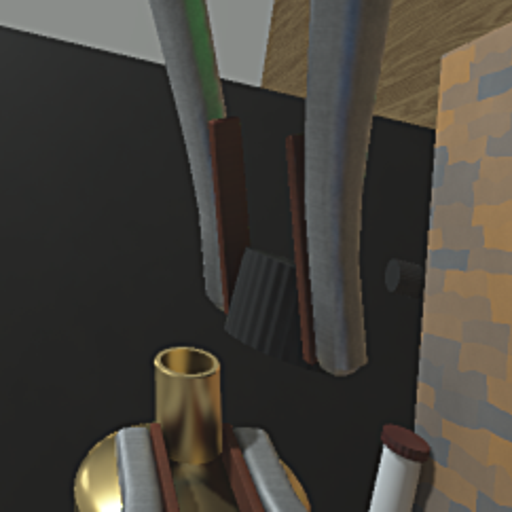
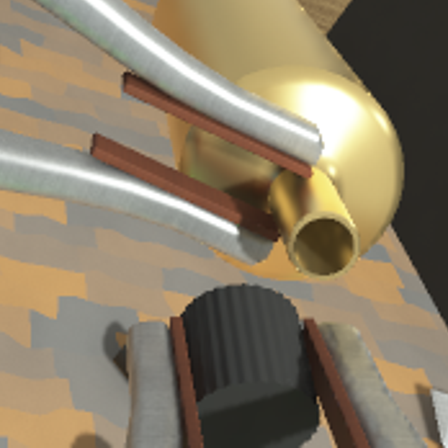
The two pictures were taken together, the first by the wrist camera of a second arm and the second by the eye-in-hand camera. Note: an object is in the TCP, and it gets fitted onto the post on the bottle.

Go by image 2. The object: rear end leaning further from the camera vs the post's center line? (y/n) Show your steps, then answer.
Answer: Leading end at [238, 323]
10 mm back along its center line: [248, 387]
If it were straight, that would be at [249, 368]
The difference has a component of 20.7 px further from the camera
At about 6.28 px/mm, that's 20.7 / 6.28 = 3.3 mm
Its rear end leans asin(3.3 / 10) = 19° that way, so its leading end points nearer to the camera
Answer: Yes
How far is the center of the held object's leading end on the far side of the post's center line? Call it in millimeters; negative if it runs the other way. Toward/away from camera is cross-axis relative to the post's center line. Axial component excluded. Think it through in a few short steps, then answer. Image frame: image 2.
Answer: Image 2: leading end at [238, 323], post at [324, 246]
Image 1: leading end at [277, 348], post at [187, 361]
Let g be the gap along the axis, d the offset away from image 2's camera, and s the offset to the right in image 2
s ≈ -17.3 mm
In image 2 it looks 5.3 mm out along the axis: 0.56 g + 0.83 d + 0.08 s = 5.3
In image 1 it looks 3.2 mm out along the axis: 0.91 g + 0.34 d + 0.25 s = 3.2
Solving: g = 7.0 mm, d = 3.3 mm
Answer: 3.3
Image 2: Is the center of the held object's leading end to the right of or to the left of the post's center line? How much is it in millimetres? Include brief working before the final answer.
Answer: Leading end at [238, 323], post at [324, 246]
Gap along the axis ≈ 7.0 mm
Pushed straight on, it lands at [231, 295]
Its miss has a component of 103.3 px to the left
Scale that way ≈ 5.96 px/mm
Offset = 103.3 / 5.96 = 17.3 mm
Answer: Left, 17.3 mm
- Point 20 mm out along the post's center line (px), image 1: [185, 256]
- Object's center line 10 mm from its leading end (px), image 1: [291, 292]
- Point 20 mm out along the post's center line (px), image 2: [360, 327]
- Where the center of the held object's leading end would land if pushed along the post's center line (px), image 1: [278, 388]
